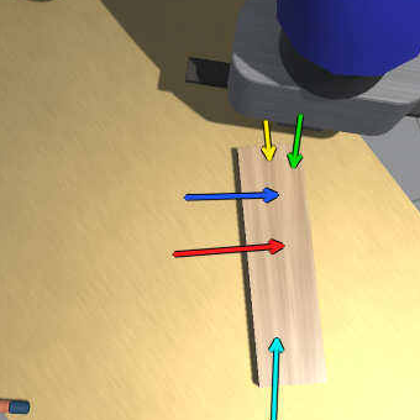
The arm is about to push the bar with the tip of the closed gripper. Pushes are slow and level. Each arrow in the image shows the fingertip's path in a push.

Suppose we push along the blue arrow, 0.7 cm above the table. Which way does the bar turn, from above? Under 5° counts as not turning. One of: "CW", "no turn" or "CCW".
CW
